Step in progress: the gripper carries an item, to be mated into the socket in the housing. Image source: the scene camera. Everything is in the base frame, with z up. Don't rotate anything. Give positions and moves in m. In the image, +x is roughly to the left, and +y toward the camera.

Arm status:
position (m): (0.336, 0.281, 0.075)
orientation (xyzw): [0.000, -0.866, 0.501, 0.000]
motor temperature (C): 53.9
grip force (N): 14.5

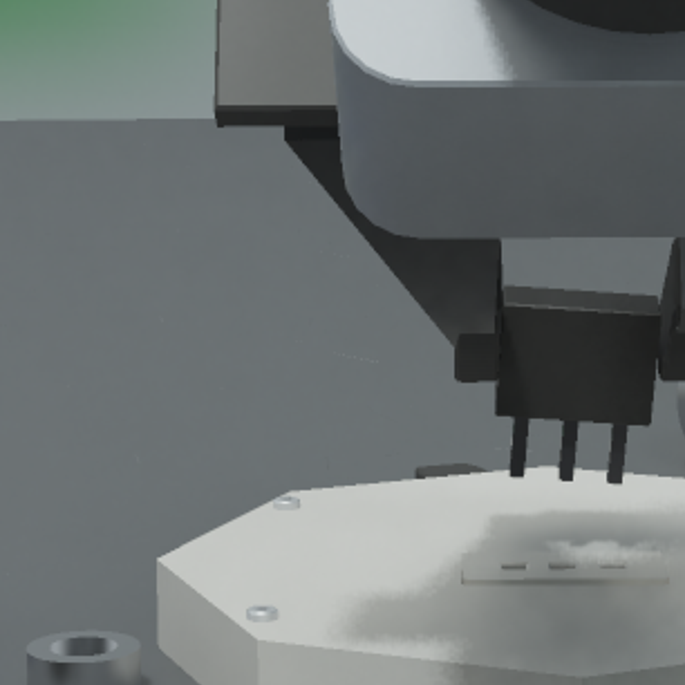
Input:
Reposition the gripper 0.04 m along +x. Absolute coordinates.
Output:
(0.376, 0.281, 0.075)
